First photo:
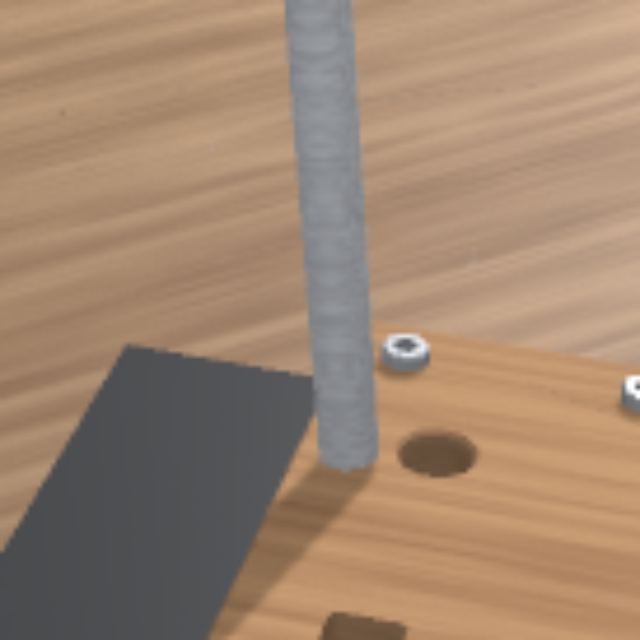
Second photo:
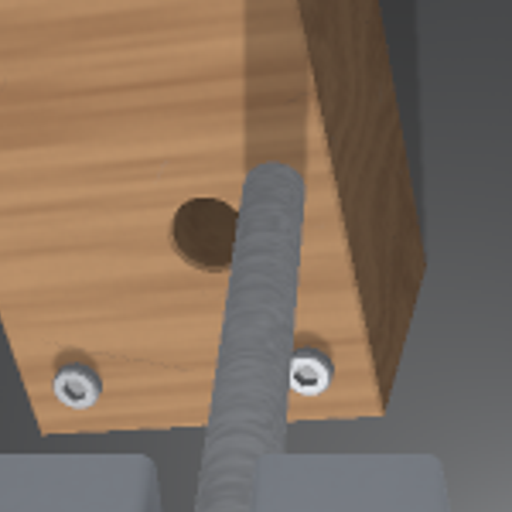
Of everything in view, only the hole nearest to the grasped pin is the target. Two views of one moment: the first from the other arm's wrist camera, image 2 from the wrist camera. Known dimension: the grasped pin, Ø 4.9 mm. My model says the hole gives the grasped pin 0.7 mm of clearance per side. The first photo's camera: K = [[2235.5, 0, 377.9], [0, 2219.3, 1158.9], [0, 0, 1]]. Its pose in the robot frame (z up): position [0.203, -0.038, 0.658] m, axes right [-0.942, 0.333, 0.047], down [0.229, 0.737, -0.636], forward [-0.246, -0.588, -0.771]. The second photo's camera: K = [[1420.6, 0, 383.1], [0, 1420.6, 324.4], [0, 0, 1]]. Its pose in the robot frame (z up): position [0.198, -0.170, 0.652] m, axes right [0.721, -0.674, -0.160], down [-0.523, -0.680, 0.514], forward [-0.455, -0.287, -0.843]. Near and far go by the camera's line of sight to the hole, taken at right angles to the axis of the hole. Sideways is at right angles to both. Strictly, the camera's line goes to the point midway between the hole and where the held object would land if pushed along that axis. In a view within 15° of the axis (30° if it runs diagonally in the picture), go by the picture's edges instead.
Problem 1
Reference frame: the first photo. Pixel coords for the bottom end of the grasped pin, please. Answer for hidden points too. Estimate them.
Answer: (349, 456)
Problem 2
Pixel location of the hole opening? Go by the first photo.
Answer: (436, 452)
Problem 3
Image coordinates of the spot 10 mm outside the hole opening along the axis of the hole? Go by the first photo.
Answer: (445, 342)
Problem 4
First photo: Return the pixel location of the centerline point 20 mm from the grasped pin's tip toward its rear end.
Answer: (332, 206)
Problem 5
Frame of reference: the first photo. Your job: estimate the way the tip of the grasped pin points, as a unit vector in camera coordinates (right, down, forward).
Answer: [0.06, 0.75, 0.66]
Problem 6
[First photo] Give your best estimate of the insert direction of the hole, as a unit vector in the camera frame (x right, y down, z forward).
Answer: [-0.05, 0.64, 0.77]
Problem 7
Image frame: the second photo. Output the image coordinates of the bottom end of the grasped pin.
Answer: (274, 189)
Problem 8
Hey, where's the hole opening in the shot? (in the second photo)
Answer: (208, 234)
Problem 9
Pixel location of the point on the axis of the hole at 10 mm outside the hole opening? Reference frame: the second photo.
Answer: (173, 295)
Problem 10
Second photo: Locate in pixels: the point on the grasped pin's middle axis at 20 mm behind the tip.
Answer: (256, 346)
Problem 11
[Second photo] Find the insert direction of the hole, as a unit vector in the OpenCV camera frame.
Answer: [0.16, -0.51, 0.84]
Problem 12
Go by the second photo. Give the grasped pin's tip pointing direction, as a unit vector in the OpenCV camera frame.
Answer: [0.00, -0.61, 0.79]
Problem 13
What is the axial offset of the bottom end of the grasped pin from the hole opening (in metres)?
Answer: 0.0006 m
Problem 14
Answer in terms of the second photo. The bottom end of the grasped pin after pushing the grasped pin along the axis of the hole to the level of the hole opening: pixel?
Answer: (276, 185)
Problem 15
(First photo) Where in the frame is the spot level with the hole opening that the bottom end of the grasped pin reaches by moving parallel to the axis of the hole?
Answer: (349, 463)
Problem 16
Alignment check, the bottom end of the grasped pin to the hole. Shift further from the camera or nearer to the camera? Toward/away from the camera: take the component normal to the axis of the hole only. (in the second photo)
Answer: Further
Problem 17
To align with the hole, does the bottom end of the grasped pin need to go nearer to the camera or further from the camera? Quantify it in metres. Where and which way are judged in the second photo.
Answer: Further, 0.0070 m
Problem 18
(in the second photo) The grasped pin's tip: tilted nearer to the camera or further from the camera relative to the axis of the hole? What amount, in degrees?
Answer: Nearer, 1.0°
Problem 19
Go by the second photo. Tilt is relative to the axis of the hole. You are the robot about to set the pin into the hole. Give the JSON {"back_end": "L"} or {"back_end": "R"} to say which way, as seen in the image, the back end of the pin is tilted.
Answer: {"back_end": "R"}
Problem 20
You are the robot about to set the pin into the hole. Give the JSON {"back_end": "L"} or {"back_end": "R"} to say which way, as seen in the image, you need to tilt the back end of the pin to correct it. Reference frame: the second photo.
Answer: {"back_end": "L"}
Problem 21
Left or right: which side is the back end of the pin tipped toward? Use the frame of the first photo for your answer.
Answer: Left
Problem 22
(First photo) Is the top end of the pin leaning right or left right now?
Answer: Left
